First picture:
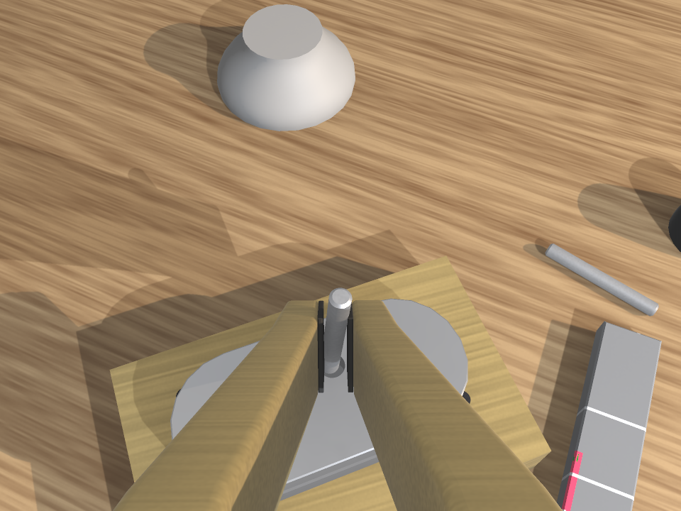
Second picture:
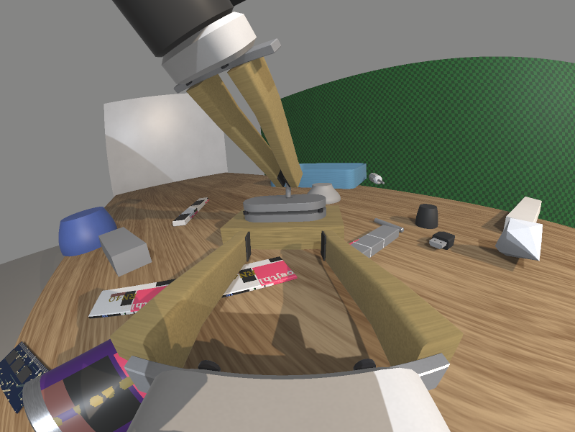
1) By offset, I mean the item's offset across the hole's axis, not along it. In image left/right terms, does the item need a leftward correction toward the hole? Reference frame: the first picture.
No
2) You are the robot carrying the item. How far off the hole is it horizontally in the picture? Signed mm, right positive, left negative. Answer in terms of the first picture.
-0.7 mm
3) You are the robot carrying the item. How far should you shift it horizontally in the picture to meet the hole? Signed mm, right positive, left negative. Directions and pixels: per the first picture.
+0.7 mm
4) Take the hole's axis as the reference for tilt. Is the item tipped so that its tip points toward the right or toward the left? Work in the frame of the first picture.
Its tip points toward the left.
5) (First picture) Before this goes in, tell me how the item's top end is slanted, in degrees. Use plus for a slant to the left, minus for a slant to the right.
-4°
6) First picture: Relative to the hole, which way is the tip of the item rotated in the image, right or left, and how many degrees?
Left, 4 degrees
